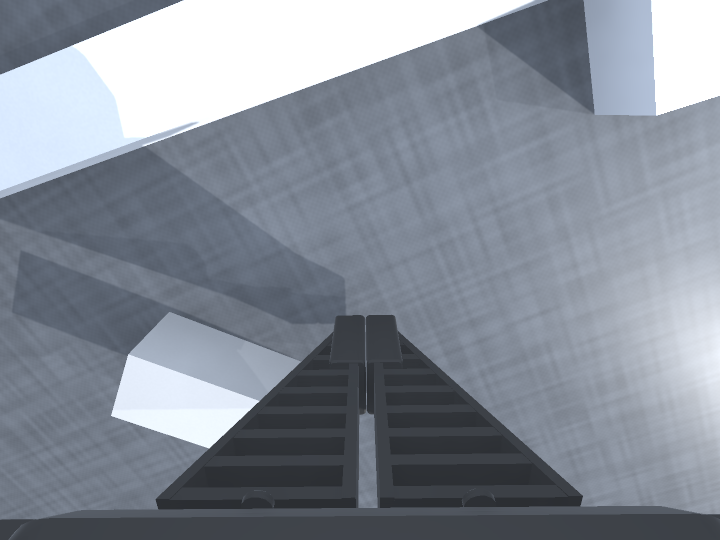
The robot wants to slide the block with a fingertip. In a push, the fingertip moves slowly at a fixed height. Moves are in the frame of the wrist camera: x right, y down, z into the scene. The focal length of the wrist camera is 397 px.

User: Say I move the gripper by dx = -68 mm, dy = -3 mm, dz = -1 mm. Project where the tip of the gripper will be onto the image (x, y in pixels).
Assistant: (162, 329)

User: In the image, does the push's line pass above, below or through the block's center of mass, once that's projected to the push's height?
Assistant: Above it

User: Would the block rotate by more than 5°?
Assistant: Yes.
